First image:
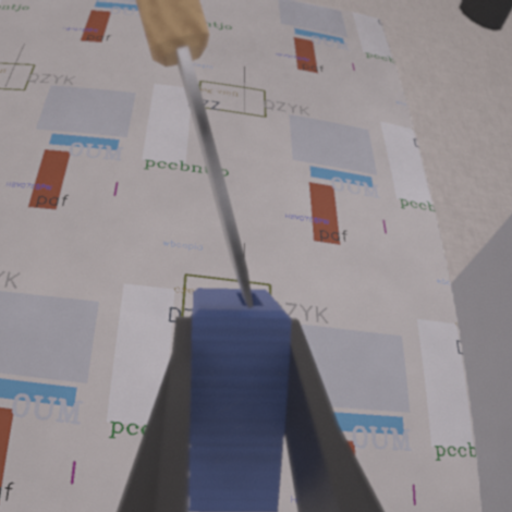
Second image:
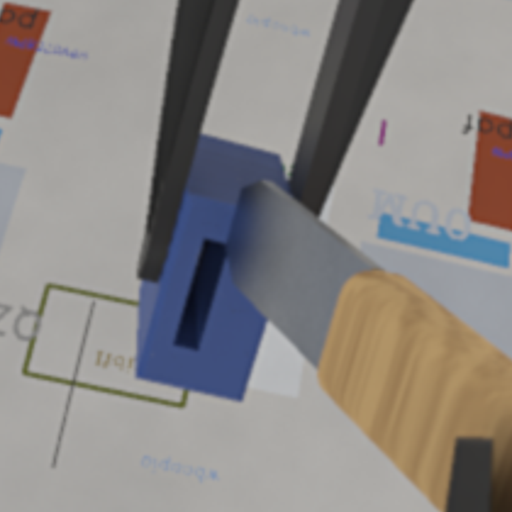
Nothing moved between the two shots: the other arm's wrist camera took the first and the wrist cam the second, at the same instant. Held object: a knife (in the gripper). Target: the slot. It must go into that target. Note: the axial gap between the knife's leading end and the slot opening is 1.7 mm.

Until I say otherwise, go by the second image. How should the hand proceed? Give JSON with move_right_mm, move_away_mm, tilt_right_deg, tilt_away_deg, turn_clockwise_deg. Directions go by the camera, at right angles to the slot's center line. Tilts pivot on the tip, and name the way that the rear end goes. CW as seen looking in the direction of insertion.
{"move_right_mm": -7.2, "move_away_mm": 13.7, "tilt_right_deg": -17, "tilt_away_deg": -2, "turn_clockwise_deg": 1}
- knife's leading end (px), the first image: (247, 301)
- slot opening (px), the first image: (249, 298)
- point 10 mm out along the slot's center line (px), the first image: (250, 255)
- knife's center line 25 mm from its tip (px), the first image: (216, 181)
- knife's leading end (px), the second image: (235, 218)
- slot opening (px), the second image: (200, 295)
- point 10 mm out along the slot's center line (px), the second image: (202, 317)
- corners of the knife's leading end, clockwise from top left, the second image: (241, 188), (246, 189), (230, 247), (225, 246)
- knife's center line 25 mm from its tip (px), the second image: (290, 267)
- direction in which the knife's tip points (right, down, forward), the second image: [-0.51, -0.44, 0.74]
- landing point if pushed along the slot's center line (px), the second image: (235, 215)
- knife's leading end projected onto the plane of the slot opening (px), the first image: (247, 310)
